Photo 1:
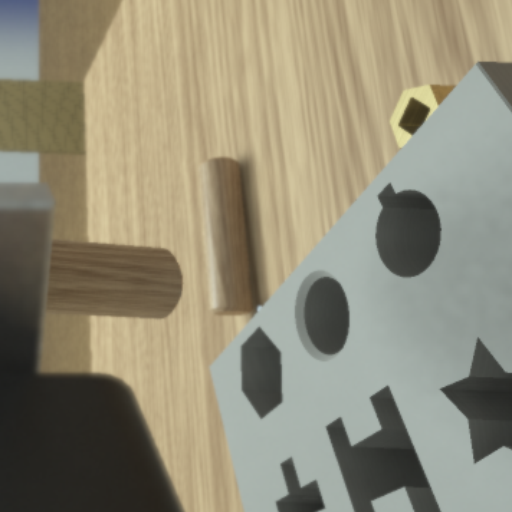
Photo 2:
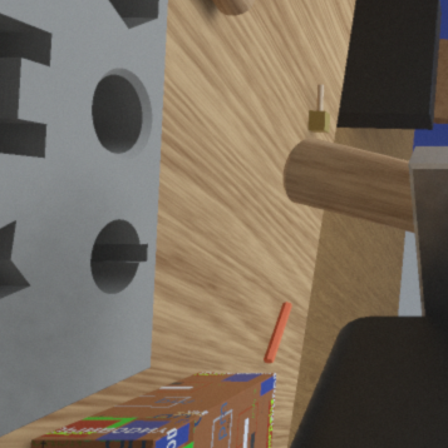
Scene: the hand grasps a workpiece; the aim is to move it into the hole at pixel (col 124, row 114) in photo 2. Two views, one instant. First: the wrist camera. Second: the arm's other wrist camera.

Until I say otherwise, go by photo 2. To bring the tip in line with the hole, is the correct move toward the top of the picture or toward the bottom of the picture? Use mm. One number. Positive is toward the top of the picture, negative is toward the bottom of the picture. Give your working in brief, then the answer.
Tip at (297, 168), hole at (124, 114)
Gap along the axis ≈ 53.9 mm
Pushed straight in, it lands at (120, 164)
Its miss has a component of 50.3 px toward the bottom of the picture
Scale that way ≈ 3.23 px/mm
Offset = 50.3 / 3.23 = 15.6 mm
Final answer: 15.6
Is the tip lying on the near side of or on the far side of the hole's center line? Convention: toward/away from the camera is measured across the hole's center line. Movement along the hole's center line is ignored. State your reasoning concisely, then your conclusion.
Photo 2: tip at (297, 168), hole at (124, 114)
Photo 1: tip at (165, 283), hole at (320, 315)
Let g be the gap along the axis, d the offset away from photo 2's camera, and s the offset downward in photo 2
s ≈ 15.6 mm
In photo 2 it looks 43.9 mm out along the axis: 0.84 g + 0.54 d - 0.02 s = 43.9
In photo 1 it looks -7.5 mm across the axis (down is positive): -0.81 d - 0.59 s = -7.5
Solving: g = 54.0 mm, d = -2.1 mm
Final answer: near side
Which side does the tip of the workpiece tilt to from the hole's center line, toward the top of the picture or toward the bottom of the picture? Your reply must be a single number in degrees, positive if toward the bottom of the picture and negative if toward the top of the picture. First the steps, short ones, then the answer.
Tip at (297, 168)
30 mm back along its center line: (388, 191)
If it were straight, that would be at (394, 170)
The difference has a component of 20.0 px toward the bottom of the picture
At about 3.2 px/mm, that's 20.0 / 3.2 = 6.2 mm
Its tail end leans asin(6.2 / 30) = 12° that way, so its tip points toward the top of the picture
Final answer: -12
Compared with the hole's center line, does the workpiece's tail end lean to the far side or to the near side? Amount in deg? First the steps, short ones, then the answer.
If it were straight, the workpiece would be seen about 71° from end-on
It's seen about 64° from end-on
Its tail end leans 71 - 64 = 7° to the near side, so its tip points to the far side
Final answer: 7° to the near side
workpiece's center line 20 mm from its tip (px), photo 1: (104, 279)
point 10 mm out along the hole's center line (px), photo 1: (288, 313)
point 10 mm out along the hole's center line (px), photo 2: (157, 115)
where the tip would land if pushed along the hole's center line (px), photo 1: (347, 291)
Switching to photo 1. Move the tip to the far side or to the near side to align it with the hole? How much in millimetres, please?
13.7 mm to the far side
